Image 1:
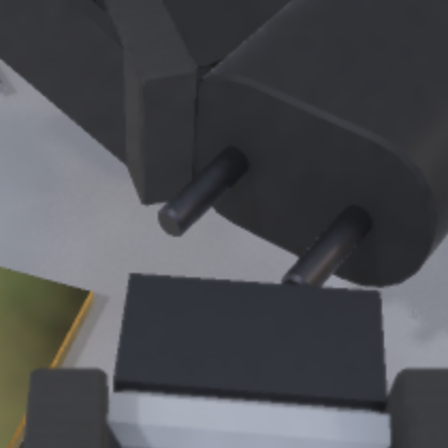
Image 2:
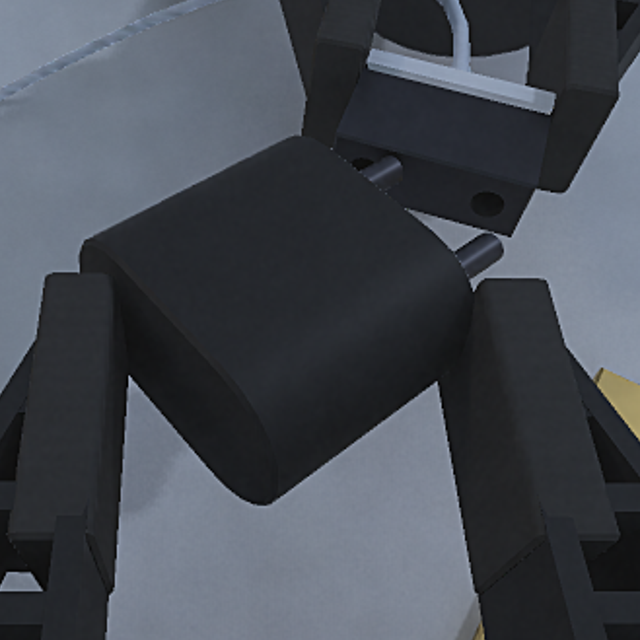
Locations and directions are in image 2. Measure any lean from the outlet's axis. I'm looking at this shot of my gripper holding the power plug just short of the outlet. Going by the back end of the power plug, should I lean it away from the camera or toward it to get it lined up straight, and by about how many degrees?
Away from the camera, 3°
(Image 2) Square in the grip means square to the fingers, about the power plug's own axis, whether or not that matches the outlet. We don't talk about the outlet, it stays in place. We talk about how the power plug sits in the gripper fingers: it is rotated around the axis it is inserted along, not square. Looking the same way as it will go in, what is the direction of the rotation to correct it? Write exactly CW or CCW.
CCW
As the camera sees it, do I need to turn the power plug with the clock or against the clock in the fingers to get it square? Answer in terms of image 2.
against
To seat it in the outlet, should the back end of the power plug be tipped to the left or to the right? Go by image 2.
right
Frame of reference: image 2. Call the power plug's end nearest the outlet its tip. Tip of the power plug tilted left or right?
Right
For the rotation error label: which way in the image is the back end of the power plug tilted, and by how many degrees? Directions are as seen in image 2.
Left, 31°
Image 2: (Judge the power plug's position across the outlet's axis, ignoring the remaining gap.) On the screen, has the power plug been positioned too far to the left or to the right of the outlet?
It has been positioned too far to the right.
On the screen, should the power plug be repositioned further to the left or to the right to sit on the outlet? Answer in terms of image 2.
It should be repositioned further to the left.
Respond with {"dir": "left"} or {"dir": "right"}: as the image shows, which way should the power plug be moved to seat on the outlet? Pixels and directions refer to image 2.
{"dir": "left"}
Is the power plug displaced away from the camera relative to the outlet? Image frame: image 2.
No
